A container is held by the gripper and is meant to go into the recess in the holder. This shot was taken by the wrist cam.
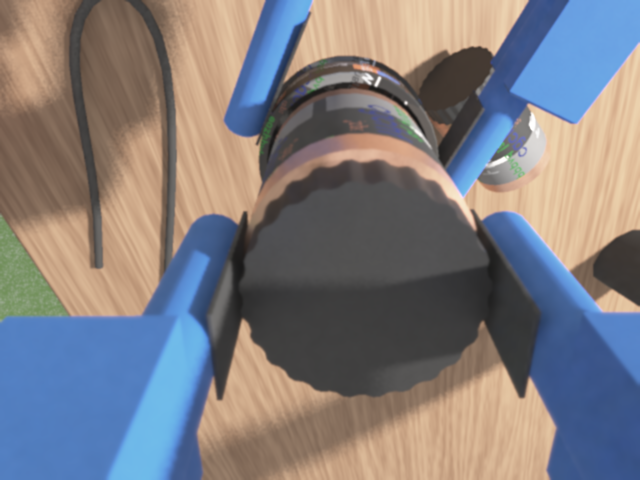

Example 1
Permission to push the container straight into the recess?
Yes. It's lined up and straight, so slide it straight in.
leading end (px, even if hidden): [348, 165]
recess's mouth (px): [348, 165]
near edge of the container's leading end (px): [339, 95]
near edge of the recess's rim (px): [337, 82]
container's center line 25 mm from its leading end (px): [351, 194]
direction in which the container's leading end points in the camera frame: [0.00, -0.43, 0.90]

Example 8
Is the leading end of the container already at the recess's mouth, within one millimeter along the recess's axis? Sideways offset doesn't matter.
yes
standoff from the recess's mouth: 1 mm
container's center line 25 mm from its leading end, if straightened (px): [351, 194]
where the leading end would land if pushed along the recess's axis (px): [348, 165]
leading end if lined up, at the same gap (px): [348, 165]
